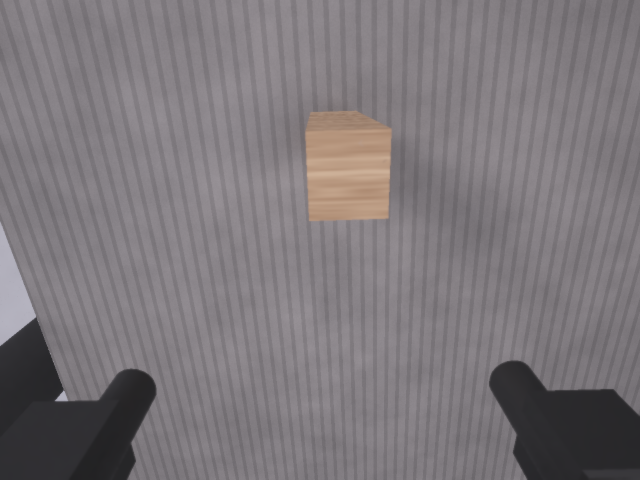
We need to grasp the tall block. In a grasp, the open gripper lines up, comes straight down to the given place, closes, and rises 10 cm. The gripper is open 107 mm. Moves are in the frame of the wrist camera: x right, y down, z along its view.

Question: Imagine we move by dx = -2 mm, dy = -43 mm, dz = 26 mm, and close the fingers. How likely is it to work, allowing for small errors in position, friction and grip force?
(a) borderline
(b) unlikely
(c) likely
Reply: b

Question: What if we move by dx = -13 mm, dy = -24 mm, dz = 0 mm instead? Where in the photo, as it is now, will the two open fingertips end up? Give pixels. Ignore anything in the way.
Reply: (117, 308) and (446, 301)

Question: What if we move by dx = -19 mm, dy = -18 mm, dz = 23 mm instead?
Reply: (134, 314) and (412, 308)
